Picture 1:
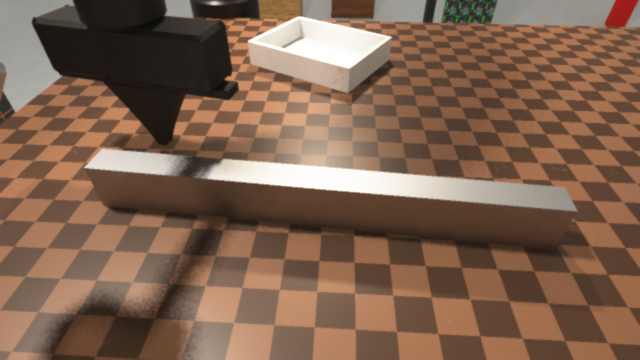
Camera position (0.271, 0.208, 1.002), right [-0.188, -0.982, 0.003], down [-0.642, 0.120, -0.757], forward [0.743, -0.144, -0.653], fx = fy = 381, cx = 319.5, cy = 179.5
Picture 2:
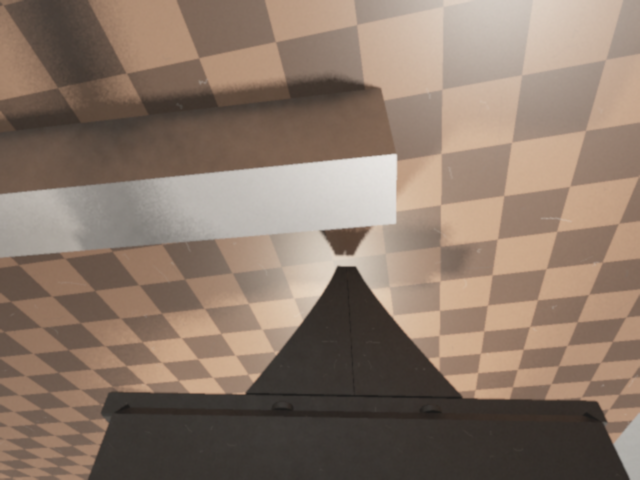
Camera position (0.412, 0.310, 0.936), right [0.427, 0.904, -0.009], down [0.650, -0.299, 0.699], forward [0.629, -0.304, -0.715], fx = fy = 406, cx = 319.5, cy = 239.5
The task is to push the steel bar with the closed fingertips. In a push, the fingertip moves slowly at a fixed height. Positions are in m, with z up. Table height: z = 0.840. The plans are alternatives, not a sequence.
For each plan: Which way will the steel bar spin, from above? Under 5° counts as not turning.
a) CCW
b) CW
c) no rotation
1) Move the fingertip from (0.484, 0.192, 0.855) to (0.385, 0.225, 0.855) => a
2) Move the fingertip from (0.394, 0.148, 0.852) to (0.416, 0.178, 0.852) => c
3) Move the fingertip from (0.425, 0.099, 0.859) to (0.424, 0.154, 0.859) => c
